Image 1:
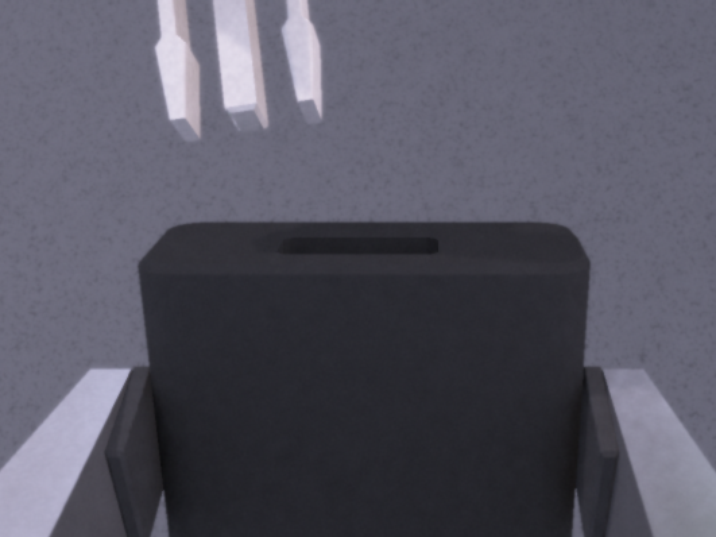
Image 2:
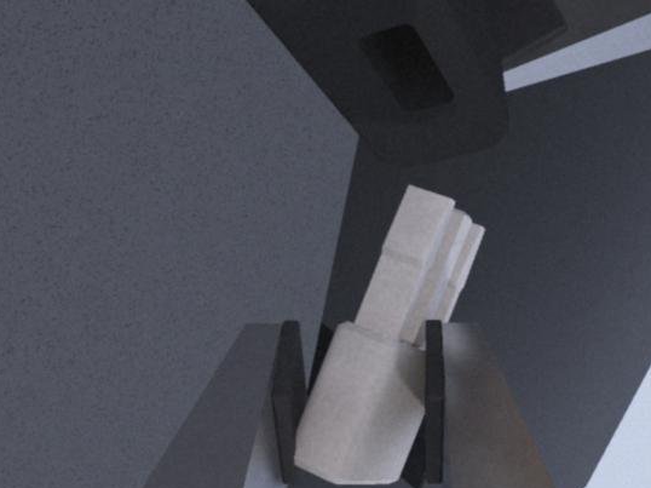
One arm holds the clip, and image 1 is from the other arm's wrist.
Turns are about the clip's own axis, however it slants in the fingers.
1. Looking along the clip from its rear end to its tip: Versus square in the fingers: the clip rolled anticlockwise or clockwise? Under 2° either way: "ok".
anticlockwise
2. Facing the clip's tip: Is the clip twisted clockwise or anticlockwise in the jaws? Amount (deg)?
22° clockwise
